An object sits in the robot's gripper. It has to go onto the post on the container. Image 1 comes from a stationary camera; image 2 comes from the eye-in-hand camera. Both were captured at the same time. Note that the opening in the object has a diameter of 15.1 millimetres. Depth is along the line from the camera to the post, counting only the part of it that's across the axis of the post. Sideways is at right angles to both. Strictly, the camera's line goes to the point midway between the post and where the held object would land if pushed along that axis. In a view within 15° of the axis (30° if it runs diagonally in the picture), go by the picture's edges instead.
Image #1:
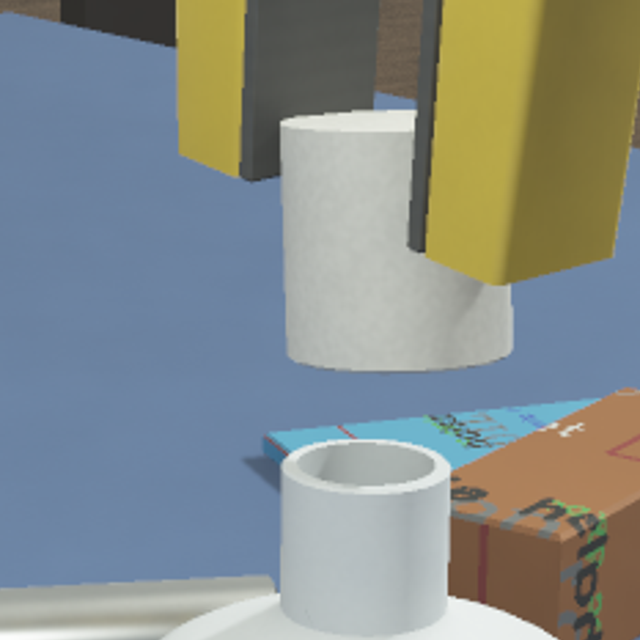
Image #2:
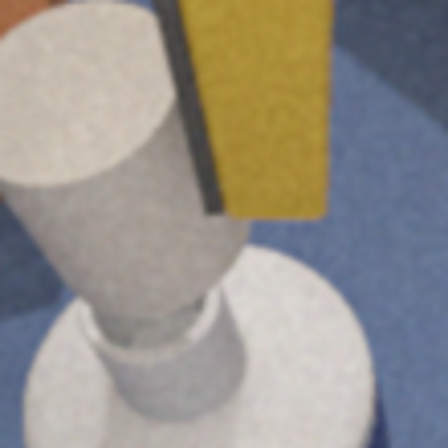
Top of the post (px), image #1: (366, 463)
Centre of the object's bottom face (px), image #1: (399, 354)
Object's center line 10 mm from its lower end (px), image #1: (397, 234)
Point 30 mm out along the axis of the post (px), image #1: (372, 115)
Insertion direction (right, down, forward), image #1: [-0.03, 0.94, 0.35]
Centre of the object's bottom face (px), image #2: (155, 233)
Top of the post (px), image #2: (148, 298)
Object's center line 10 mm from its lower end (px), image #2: (113, 164)
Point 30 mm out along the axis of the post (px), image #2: (47, 99)
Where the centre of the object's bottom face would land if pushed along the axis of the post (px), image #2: (183, 294)
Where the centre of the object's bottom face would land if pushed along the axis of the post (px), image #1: (397, 473)
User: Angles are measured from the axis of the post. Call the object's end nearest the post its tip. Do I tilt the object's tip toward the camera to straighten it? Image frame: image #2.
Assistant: No.
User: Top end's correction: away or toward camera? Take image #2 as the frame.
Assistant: toward
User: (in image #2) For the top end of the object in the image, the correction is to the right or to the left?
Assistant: right
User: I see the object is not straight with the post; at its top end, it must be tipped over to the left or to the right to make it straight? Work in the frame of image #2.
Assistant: It must be tipped to the right.
